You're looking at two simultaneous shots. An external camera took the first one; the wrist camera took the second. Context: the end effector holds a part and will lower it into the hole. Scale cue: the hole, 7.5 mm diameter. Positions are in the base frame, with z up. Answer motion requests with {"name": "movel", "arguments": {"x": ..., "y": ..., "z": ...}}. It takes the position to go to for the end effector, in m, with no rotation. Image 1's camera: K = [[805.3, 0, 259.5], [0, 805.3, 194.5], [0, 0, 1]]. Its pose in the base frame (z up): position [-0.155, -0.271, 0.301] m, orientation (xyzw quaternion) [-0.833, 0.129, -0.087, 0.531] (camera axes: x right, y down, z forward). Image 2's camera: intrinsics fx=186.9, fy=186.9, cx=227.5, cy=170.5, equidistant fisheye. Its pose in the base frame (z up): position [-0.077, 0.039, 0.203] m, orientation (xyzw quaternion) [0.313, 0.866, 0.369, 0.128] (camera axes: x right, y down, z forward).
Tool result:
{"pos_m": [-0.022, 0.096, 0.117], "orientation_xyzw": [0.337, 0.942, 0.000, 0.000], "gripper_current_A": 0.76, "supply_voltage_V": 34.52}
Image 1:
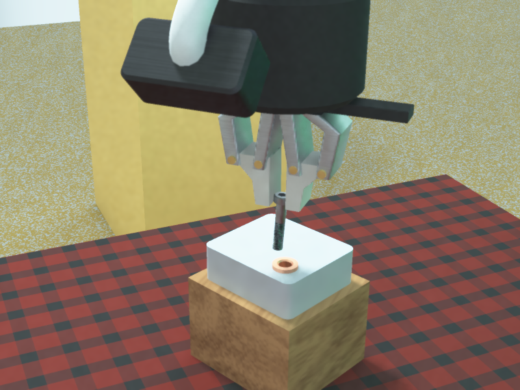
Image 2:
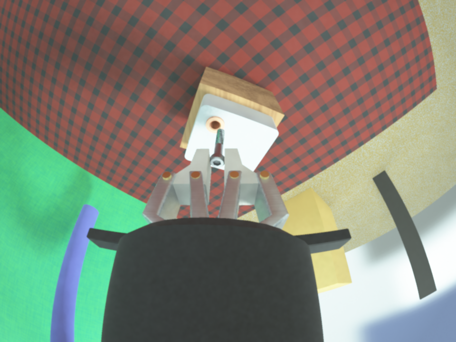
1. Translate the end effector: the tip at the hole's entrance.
{"name": "movel", "arguments": {"x": -0.018, "y": 0.093, "z": 0.109}}

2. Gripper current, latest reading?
0.76 A

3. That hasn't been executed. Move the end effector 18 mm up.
{"name": "movel", "arguments": {"x": -0.022, "y": 0.096, "z": 0.135}}
